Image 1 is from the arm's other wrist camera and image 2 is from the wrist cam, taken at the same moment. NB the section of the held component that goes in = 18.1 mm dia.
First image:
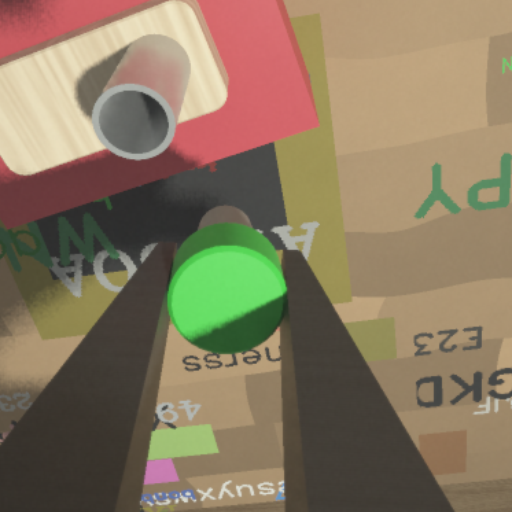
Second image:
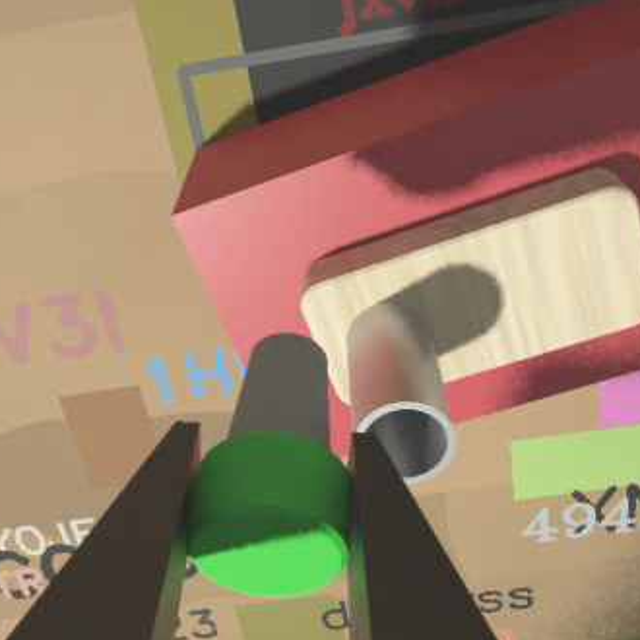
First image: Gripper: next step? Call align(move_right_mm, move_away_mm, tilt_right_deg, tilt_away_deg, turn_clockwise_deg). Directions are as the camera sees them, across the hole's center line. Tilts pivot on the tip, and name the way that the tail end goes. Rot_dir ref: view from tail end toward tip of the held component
align(-30.5, -21.0, 0, 14, 0)
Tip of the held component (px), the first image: (225, 230)
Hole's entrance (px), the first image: (133, 123)
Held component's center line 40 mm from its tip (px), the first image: (227, 297)
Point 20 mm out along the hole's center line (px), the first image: (119, 157)
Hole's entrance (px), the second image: (404, 444)
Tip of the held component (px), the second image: (288, 360)
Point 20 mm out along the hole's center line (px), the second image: (413, 506)
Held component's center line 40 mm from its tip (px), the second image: (267, 543)
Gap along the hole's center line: 11 mm
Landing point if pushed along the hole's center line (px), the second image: (290, 333)
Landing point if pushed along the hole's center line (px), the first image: (226, 210)
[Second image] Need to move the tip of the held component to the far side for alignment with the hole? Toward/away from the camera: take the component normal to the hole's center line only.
Yes
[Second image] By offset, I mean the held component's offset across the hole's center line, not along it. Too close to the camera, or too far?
Too close.
